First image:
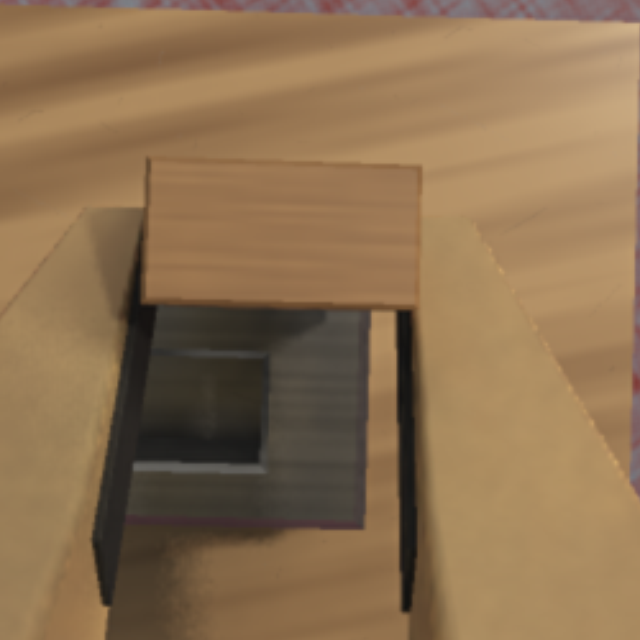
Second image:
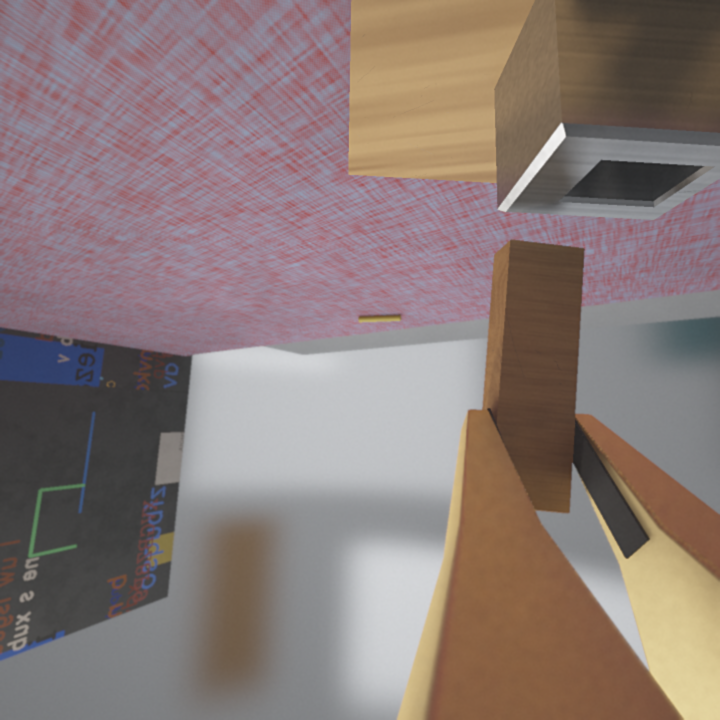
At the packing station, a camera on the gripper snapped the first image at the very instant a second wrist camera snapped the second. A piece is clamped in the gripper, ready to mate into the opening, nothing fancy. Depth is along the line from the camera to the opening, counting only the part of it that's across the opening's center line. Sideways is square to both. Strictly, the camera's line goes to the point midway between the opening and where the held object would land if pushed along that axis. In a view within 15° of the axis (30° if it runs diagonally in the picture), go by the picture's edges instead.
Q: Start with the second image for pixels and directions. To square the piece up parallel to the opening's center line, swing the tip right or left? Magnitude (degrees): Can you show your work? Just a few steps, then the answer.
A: Tip at (537, 250)
50 mm back along its center line: (522, 470)
If it were straight, that would be at (546, 474)
The difference has a component of 25.2 px left
At about 5.13 px/mm, that's 25.2 / 5.13 = 4.9 mm
Its back end leans asin(4.9 / 50) = 6° that way, so its tip points right
=> 6° left
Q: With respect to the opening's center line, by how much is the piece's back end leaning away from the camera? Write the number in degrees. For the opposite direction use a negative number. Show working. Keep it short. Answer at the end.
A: If it were straight, the piece would be seen about 66° from end-on
It's seen about 68° from end-on
Its back end leans 68 - 66 = 2° farther from the camera, so its tip points closer to the camera
=> 2
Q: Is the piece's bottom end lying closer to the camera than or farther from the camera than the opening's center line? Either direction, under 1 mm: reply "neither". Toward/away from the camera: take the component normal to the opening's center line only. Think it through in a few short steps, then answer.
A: Tip at (537, 250), opening at (630, 185)
Gap along the axis ≈ 6.3 mm
Pushed straight in, it lands at (536, 225)
Its miss has a component of 16.7 px farther from the camera
Scale that way ≈ 2.32 px/mm
Offset = 16.7 / 2.32 = 7.2 mm
=> farther
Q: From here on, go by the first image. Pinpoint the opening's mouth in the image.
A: (169, 410)
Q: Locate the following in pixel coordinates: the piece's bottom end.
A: (267, 264)
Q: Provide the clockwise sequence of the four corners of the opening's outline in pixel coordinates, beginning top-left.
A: (80, 354), (262, 359), (259, 466), (76, 461)
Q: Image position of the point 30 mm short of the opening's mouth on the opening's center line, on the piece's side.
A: (125, 461)
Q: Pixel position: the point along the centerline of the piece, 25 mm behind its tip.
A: (272, 254)
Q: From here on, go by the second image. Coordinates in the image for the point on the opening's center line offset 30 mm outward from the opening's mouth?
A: (643, 338)
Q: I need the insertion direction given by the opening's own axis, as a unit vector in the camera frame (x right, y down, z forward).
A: [0.03, -0.99, 0.15]
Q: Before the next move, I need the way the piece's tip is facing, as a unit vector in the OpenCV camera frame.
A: [0.10, -0.99, 0.08]
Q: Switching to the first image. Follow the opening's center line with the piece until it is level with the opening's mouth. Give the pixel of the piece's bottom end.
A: (271, 262)
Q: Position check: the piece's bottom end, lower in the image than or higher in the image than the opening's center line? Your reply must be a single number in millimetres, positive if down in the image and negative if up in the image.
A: -15.4
